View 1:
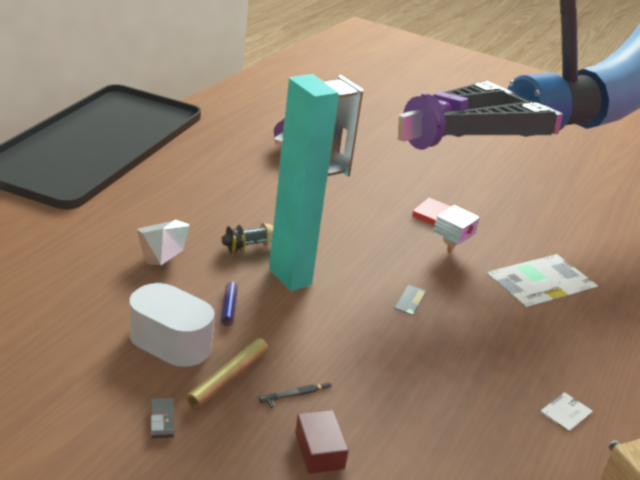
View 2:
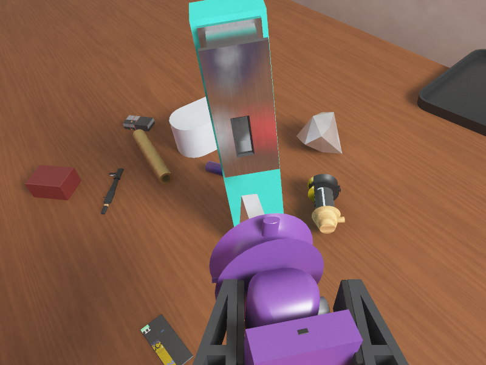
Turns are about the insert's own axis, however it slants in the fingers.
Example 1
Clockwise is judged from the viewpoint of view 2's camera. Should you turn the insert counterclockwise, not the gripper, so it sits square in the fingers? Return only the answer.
Yes
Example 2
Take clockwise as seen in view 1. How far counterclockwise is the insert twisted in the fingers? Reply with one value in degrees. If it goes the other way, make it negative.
3
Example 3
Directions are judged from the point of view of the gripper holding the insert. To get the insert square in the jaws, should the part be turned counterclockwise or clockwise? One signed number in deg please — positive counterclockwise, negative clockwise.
3
